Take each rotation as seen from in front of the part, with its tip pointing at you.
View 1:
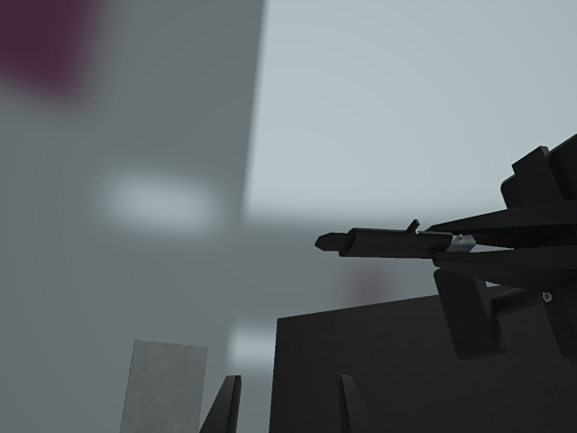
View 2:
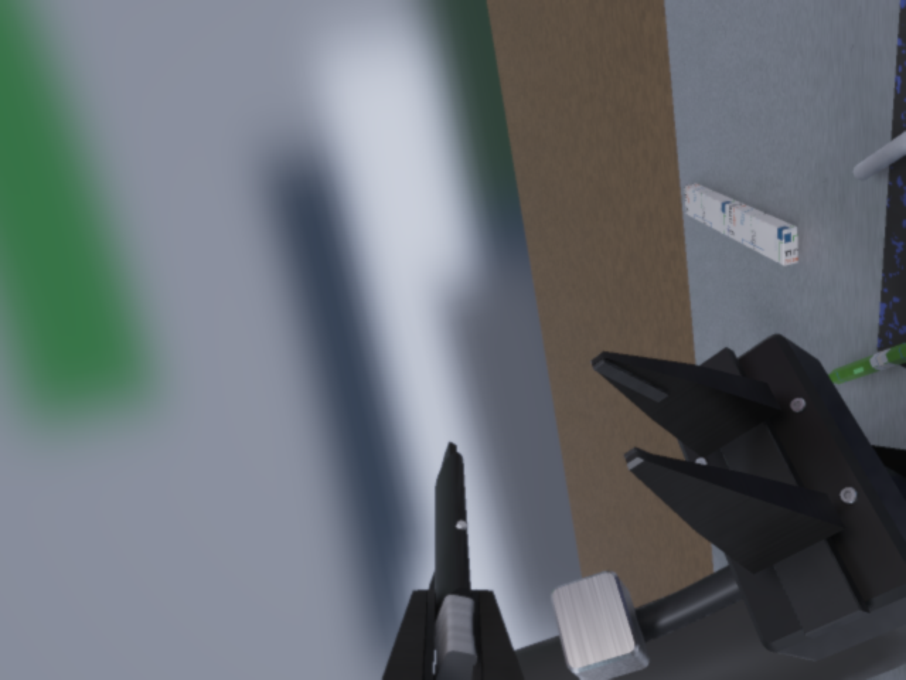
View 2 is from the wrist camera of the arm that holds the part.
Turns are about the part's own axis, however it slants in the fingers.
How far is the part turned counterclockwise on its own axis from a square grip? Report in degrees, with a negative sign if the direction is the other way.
+16
